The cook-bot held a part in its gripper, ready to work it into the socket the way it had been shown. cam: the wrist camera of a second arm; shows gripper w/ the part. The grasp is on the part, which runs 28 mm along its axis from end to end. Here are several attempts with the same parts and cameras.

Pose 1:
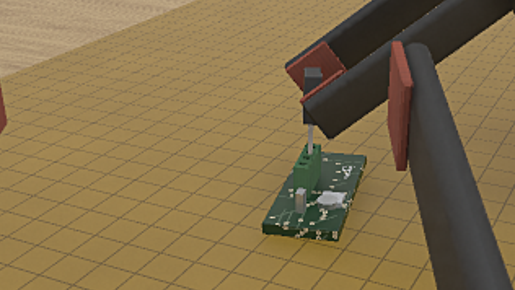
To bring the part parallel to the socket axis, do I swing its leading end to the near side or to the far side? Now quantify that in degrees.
Far side, 10°
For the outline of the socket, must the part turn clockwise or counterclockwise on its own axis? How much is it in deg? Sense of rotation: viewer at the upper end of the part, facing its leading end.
Clockwise, 13°
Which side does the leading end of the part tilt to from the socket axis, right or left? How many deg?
Left, 3°
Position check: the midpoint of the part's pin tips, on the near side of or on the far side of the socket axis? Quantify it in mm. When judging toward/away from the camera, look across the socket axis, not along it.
Far side, 2 mm
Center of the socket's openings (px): (307, 154)
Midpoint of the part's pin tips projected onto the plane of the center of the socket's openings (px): (309, 152)

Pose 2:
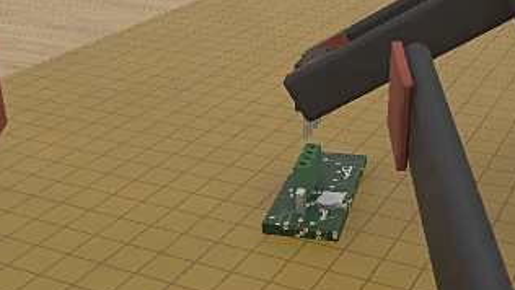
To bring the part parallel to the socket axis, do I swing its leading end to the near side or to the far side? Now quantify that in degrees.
0°
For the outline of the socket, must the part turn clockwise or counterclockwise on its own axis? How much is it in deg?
Counterclockwise, 5°
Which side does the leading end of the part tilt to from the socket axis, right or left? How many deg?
0°
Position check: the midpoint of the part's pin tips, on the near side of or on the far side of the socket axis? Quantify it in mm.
0 mm
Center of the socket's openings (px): (307, 154)
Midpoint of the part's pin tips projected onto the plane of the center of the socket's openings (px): (312, 154)

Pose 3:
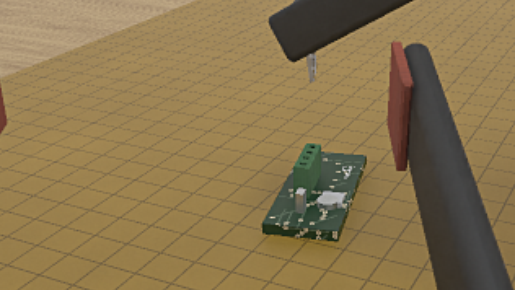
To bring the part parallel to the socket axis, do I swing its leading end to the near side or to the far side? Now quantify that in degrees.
Far side, 2°
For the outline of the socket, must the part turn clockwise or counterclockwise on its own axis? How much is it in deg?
Clockwise, 8°
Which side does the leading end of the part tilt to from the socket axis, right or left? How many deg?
Right, 7°
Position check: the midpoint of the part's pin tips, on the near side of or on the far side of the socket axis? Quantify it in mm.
Far side, 6 mm
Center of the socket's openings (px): (307, 154)
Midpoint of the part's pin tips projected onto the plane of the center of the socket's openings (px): (314, 148)

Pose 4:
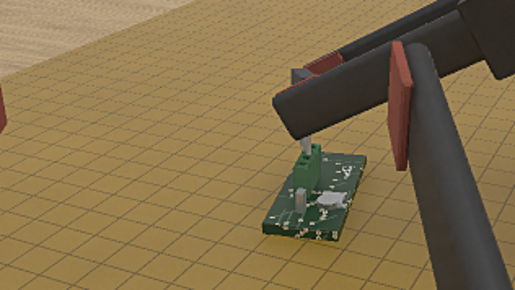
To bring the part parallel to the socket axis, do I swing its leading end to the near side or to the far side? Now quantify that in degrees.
Far side, 10°
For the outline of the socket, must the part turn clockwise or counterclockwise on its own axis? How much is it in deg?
Clockwise, 24°
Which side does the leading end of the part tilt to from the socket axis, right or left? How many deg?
0°
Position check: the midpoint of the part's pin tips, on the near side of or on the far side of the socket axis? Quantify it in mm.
Far side, 2 mm
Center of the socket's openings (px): (307, 154)
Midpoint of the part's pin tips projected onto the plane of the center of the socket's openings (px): (304, 152)

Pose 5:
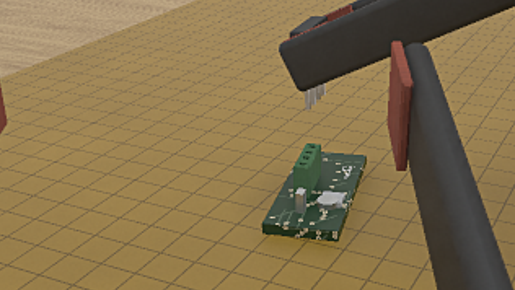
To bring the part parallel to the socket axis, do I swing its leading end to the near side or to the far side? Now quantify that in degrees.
Far side, 1°
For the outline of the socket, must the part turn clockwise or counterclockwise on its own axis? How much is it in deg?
Counterclockwise, 7°
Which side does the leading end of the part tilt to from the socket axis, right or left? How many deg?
Right, 5°
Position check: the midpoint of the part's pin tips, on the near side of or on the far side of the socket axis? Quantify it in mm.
Near side, 3 mm
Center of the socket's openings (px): (307, 154)
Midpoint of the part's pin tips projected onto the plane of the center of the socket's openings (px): (316, 158)

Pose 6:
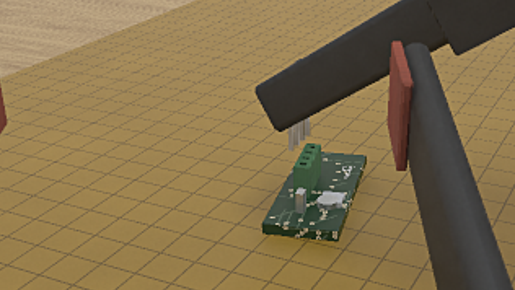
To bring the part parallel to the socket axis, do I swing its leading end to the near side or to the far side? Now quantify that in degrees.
Far side, 3°
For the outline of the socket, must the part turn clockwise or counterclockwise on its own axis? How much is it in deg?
Counterclockwise, 9°
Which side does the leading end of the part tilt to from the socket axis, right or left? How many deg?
Right, 2°
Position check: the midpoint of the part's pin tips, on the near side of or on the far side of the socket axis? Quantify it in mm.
Near side, 4 mm
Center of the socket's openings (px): (307, 154)
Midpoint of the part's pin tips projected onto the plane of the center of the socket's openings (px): (300, 158)

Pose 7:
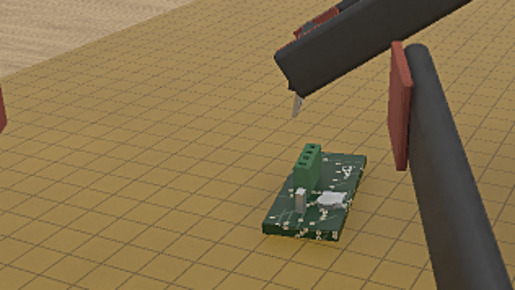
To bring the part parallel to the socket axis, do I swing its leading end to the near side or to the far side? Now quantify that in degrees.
Near side, 6°
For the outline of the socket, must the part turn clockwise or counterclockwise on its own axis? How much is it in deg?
Clockwise, 2°
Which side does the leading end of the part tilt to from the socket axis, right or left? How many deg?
Left, 8°
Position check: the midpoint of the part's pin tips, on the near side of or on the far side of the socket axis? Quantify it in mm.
Near side, 4 mm
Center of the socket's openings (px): (307, 154)
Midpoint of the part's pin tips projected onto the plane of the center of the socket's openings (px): (299, 158)

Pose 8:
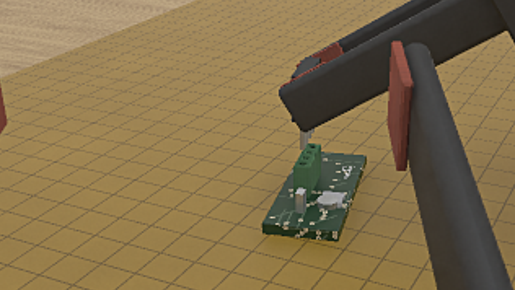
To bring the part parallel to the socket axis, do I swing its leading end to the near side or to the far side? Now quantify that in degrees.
0°
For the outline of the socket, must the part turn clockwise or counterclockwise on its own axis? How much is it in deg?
0°
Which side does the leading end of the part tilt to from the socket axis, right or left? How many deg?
0°
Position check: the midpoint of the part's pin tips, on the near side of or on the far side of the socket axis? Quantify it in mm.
0 mm
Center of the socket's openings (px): (307, 154)
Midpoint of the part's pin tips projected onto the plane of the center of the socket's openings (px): (307, 154)
